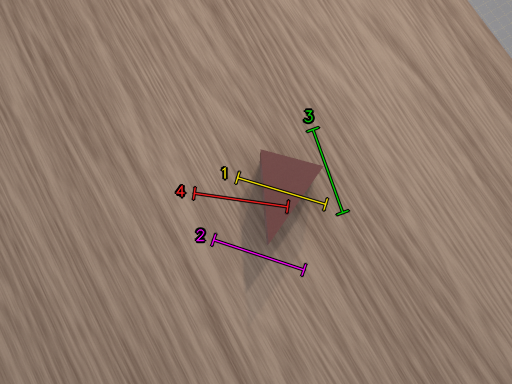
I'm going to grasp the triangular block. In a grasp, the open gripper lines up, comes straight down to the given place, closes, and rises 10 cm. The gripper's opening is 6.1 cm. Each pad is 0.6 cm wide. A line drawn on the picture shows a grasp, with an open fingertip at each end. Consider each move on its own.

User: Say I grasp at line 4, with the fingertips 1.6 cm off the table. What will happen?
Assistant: A finger hits the triangular block on the way in.

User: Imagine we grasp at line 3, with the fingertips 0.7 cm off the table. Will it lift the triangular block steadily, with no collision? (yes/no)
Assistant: no

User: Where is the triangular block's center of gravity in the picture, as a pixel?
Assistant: (282, 190)

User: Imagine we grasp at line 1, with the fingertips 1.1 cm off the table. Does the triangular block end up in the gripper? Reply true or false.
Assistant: true
